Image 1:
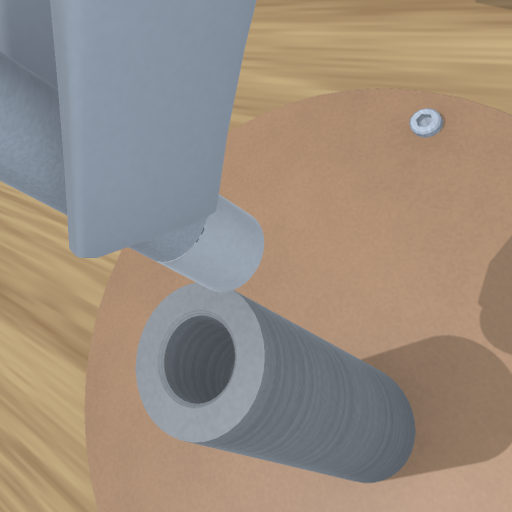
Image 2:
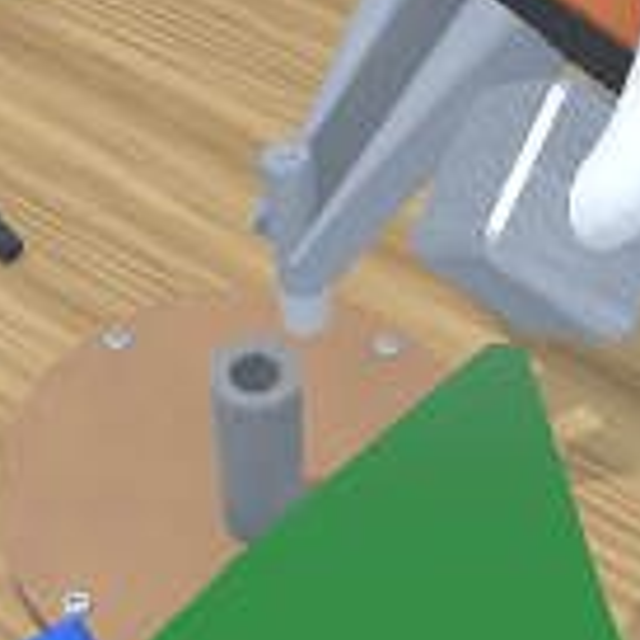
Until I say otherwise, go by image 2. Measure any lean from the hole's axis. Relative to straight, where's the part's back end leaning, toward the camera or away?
It's leaning away from the camera.
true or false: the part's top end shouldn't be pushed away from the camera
true
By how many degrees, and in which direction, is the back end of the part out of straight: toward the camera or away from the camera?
4.2°, away from the camera
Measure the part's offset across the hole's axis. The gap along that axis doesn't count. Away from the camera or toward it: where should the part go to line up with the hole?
Toward it
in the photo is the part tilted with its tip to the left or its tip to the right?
right
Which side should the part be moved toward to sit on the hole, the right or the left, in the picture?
left
